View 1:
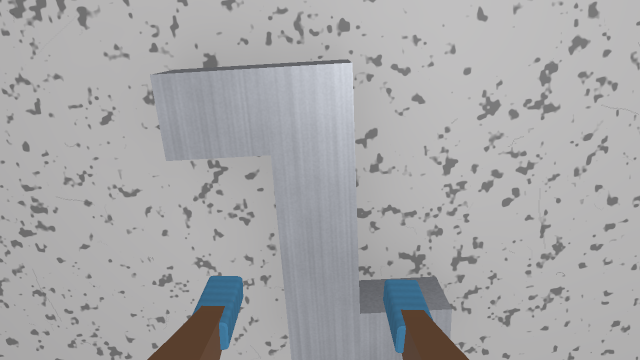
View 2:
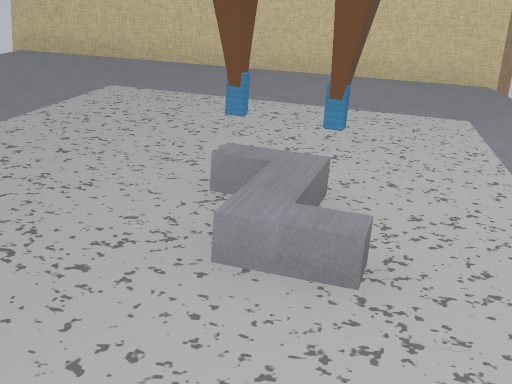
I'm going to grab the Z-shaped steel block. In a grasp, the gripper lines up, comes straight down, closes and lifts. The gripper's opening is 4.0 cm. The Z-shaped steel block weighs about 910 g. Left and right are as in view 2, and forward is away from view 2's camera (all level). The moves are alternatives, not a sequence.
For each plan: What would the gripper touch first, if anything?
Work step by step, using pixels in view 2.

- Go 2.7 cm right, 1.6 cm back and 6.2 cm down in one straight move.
Path of the gripper's tip: (283, 121) to (329, 256)
Height above the table: 5.2 cm to -1.0 cm
After 3.3 cm, a finger hits the Z-shaped steel block at (251, 178).
Answer: The Z-shaped steel block

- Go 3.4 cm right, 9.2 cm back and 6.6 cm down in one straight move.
Path of the gripper's tip: (283, 121) to (370, 351)
Height above the table: 5.2 cm to -1.4 cm
After 5.2 cm, a finger hits the Z-shaped steel block at (256, 195).
Answer: The Z-shaped steel block

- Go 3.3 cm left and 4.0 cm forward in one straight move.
Path of the gripper's tip: (283, 121) to (220, 101)
Height above the table: 5.2 cm to 5.2 cm
Nothing is in the way.
Answer: Nothing

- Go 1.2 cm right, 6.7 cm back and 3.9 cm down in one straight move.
Path of the gripper's tip: (283, 121) to (312, 254)
Height above the table: 5.2 cm to 1.3 cm
After 5.9 cm, a finger hits the Z-shaped steel block at (242, 202).
Answer: The Z-shaped steel block
